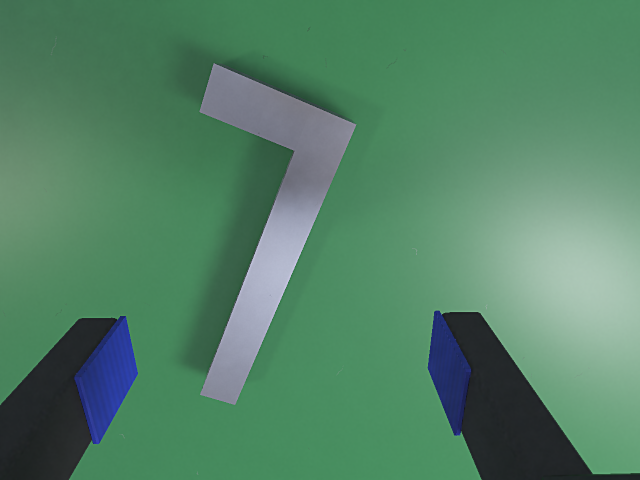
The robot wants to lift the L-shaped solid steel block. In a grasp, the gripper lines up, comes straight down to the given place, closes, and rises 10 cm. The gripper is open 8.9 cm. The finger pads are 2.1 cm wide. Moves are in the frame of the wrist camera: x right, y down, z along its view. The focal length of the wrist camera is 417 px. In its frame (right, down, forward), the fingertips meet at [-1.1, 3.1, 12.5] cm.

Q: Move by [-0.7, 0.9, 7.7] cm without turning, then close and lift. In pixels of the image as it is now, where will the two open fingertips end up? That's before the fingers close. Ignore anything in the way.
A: [189, 323] and [374, 320]

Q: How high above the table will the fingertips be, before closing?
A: 0.8 cm

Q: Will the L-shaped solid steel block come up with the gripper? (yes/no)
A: yes

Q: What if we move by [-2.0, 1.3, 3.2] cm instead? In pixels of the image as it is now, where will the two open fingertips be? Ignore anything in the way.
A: [117, 357] and [355, 352]
